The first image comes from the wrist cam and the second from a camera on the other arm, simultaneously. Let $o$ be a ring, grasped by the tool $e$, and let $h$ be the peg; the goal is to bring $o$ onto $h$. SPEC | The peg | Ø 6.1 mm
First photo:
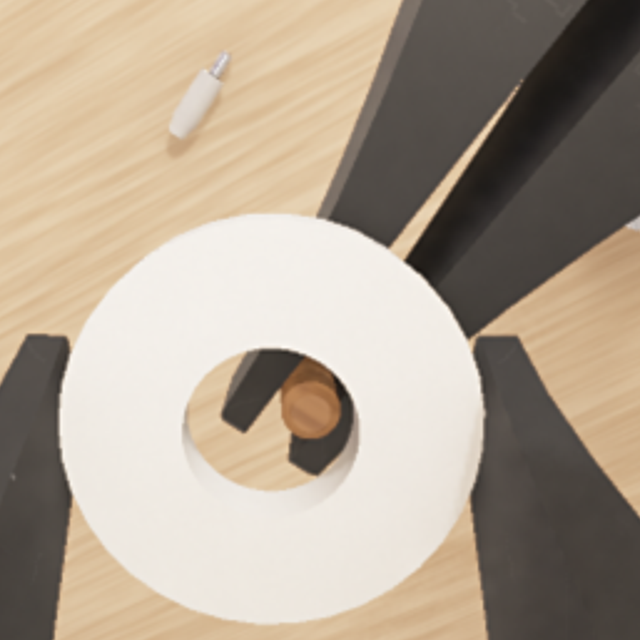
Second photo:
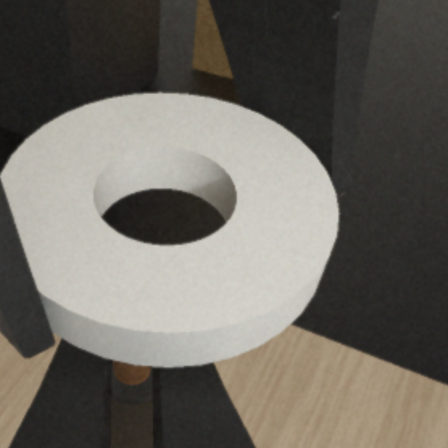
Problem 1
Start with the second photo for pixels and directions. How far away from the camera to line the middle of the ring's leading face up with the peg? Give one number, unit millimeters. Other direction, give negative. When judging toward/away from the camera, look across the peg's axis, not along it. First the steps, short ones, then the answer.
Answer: The second photo: leading end at (162, 233), peg at (132, 256)
The first photo: leading end at (270, 413), peg at (311, 413)
Let g be the gap along the axis, d the offset away from the second photo's camera, and s the offset to the right in the second photo
s ≈ 3.7 mm
In the second photo it looks 2.8 mm out along the axis: 0.67 g + 0.74 d - 0.03 s = 2.8
In the first photo it looks -3.9 mm across the axis (right is positive): -0.7 d - 0.72 s = -3.9
Solving: g = 2.4 mm, d = 1.8 mm
Answer: -1.8

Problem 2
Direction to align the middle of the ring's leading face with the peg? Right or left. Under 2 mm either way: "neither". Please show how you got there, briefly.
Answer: Leading end at (162, 233), peg at (132, 256)
Gap along the axis ≈ 2.3 mm
Pushed straight on, it lands at (161, 246)
Its miss has a component of 29.5 px right
Scale that way ≈ 7.93 px/mm
Offset = 29.5 / 7.93 = 3.7 mm
Answer: Left
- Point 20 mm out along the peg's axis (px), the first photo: (321, 485)
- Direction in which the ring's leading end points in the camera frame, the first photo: [0.01, -0.28, 0.96]
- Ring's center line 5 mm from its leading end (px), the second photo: (164, 203)
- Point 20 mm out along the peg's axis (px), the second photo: (132, 118)
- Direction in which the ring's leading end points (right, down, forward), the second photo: [0.00, 0.58, 0.81]
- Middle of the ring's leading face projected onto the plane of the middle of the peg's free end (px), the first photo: (270, 407)

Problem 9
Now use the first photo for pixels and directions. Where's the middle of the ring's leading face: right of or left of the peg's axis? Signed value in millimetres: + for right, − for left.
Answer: -4.0
